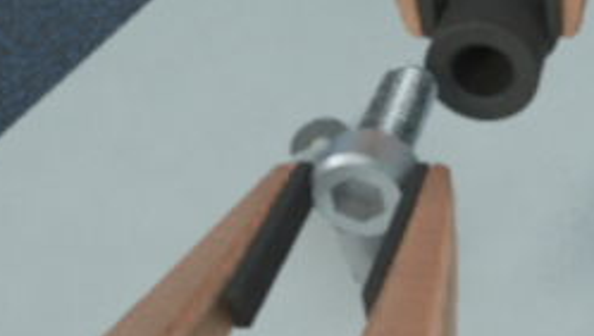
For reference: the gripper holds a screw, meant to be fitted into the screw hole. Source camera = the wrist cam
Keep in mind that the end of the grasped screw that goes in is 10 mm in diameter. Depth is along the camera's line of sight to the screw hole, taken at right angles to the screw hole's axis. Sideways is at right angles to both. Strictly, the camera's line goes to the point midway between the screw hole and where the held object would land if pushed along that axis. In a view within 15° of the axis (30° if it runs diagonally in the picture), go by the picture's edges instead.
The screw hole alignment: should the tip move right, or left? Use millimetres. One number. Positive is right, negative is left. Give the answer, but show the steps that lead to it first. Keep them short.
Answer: Tip at [410, 85], screw hole at [481, 74]
Gap along the axis ≈ 3.0 mm
Pushed straight in, it lands at [414, 76]
Its miss has a component of 60.5 px left
Scale that way ≈ 5.73 px/mm
Offset = 60.5 / 5.73 = 10.6 mm
=> +10.6

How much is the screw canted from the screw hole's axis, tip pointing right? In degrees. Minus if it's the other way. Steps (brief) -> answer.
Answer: Tip at [410, 85]
30 mm back along its center line: [359, 197]
If it were straight, that would be at [359, 197]
The difference has a component of 0.0 px left
At about 6.83 px/mm, that's 0.0 / 6.83 = 0.0 mm
Its rear end leans asin(0.0 / 30) = 0° that way
=> 0

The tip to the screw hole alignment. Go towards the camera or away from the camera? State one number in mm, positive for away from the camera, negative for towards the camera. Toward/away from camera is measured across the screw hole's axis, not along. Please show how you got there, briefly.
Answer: Tip at [410, 85], screw hole at [481, 74]
Gap along the axis ≈ 3.0 mm
Pushed straight in, it lands at [414, 76]
Its miss has a component of 25.2 px away from the camera
Scale that way ≈ 4.65 px/mm
Offset = 25.2 / 4.65 = 5.4 mm
=> -5.4

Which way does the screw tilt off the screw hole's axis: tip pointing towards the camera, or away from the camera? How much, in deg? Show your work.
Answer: If it were straight, the screw would be seen about 37° from end-on
It's seen about 37° from end-on
Its rear end leans 37 - 37 = 0°
=> 0 degrees
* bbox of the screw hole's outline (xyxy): [449, 48, 512, 100]
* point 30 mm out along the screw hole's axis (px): [442, 182]
